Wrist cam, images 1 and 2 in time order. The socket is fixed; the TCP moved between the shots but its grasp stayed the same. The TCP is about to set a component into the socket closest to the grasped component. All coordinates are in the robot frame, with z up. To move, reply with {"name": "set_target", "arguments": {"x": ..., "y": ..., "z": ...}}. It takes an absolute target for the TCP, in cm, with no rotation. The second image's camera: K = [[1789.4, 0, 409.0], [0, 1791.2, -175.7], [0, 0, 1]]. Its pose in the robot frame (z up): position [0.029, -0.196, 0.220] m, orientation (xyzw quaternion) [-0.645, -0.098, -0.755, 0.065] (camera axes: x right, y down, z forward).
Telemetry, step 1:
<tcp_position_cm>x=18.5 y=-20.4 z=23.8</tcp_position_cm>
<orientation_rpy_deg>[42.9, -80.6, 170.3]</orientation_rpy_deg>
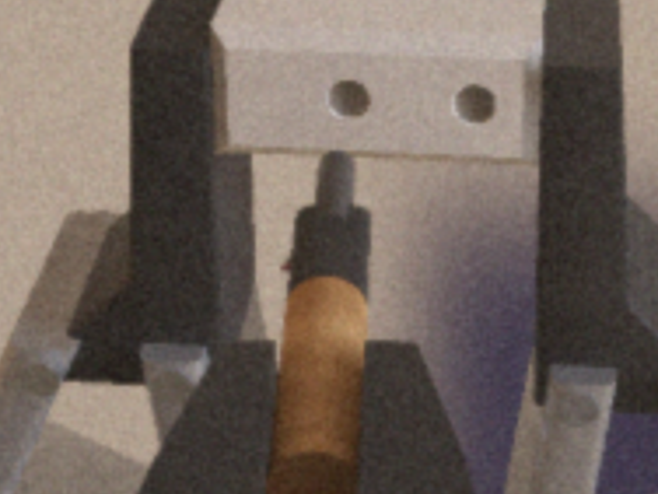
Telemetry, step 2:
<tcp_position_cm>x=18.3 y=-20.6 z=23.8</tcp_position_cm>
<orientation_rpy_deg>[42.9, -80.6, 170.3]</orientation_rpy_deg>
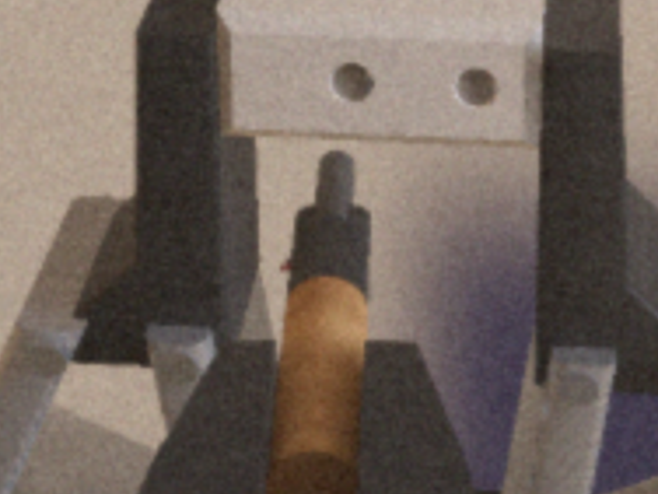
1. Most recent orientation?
[42.9, -80.6, 170.3]
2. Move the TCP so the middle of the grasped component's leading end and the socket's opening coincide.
{"name": "set_target", "arguments": {"x": 18.9, "y": -19.7, "z": 24.0}}
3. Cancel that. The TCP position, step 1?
x=18.5 y=-20.4 z=23.8
